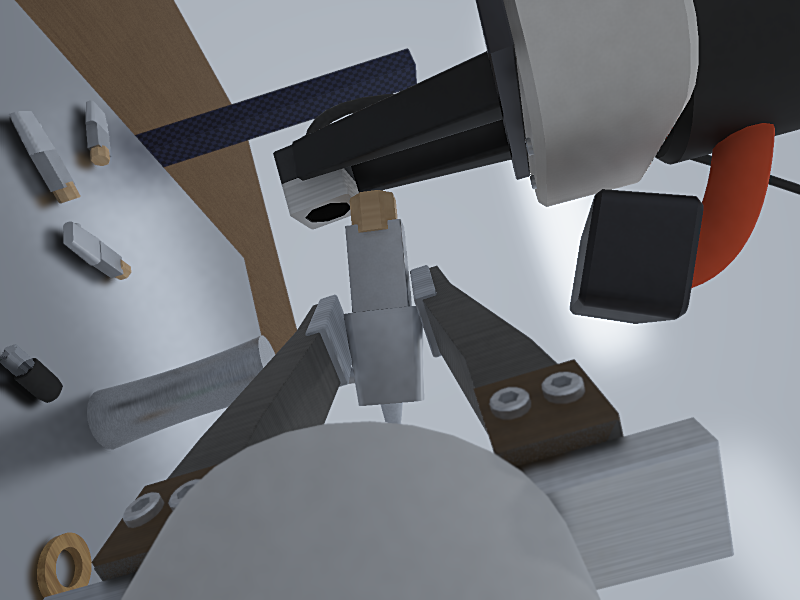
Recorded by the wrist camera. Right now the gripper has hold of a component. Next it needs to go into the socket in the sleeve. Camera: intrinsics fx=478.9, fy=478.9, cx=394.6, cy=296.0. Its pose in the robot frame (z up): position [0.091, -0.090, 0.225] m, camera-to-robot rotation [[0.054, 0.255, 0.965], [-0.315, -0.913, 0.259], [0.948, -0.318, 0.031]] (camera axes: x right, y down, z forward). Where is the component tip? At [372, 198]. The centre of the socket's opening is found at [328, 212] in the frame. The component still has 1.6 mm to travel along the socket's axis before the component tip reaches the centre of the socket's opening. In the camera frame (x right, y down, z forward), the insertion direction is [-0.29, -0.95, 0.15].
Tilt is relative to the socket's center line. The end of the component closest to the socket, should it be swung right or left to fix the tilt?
It should be swung left.
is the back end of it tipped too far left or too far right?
left
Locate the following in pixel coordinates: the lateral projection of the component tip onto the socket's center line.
[329, 216]
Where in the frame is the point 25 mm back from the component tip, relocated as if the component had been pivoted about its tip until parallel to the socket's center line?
[393, 264]
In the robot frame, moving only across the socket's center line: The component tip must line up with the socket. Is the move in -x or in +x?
+x
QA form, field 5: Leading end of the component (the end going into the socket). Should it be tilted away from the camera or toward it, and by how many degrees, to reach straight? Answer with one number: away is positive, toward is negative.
2°
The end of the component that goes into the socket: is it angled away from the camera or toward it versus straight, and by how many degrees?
Toward the camera, 2°
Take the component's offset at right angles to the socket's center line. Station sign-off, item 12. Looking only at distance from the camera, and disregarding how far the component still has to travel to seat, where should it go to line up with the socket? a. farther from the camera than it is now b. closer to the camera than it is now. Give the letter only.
a
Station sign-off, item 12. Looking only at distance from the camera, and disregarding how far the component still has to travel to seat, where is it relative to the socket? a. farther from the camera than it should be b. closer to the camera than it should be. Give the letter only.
b
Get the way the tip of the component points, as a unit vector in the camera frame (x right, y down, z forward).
[-0.09, -0.99, 0.13]
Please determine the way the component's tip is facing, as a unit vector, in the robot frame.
[-0.13, 0.96, 0.23]
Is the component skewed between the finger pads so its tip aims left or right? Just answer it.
Right
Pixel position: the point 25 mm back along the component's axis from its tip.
[379, 267]
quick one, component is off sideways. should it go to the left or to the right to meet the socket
to the left
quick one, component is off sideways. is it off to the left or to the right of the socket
to the right
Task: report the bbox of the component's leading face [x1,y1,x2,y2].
[351, 190, 394, 205]
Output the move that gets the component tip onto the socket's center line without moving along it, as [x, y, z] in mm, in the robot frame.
[6.0, 1.2, -16.6]
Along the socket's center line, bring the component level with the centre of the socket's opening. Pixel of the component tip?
[371, 193]
